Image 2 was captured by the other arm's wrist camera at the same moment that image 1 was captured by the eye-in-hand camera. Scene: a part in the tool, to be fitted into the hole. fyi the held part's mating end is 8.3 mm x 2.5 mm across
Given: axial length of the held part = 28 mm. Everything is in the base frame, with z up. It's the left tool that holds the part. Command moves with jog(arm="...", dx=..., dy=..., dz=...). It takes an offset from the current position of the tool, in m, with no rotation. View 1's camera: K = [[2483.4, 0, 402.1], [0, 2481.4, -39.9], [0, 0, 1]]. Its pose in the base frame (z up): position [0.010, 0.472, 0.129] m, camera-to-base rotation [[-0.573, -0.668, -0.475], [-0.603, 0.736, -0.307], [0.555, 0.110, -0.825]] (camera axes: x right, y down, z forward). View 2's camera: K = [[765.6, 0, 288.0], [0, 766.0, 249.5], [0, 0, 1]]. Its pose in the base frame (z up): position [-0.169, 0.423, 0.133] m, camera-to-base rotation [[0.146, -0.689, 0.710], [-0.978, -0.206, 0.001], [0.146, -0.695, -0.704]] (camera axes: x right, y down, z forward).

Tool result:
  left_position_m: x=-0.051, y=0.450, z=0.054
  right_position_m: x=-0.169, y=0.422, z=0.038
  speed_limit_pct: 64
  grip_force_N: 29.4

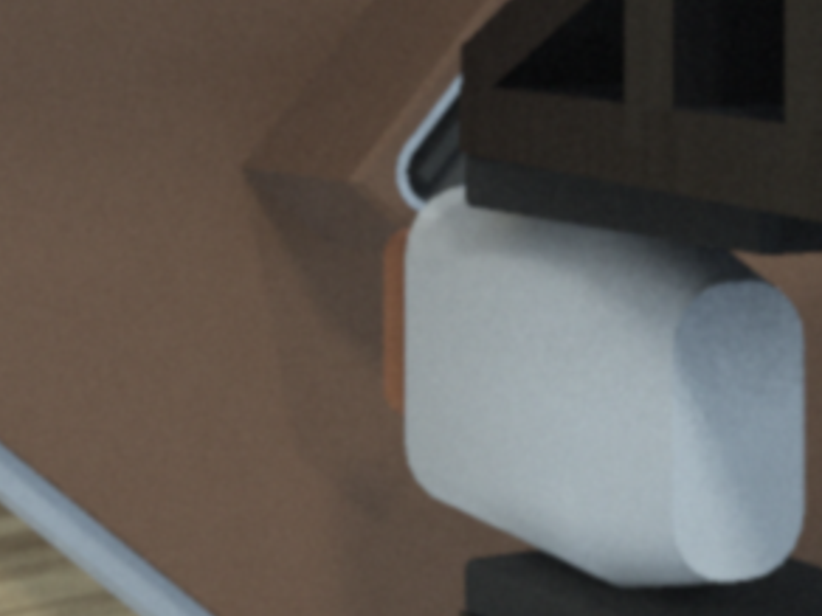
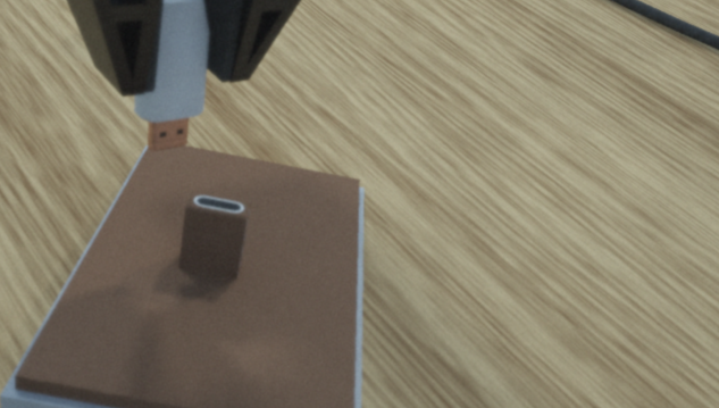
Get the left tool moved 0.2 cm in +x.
jog(arm="left", dx=0.002, dy=0.000, dz=0.000)
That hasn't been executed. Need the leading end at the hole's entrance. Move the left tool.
jog(arm="left", dx=-0.003, dy=-0.012, dz=-0.010)
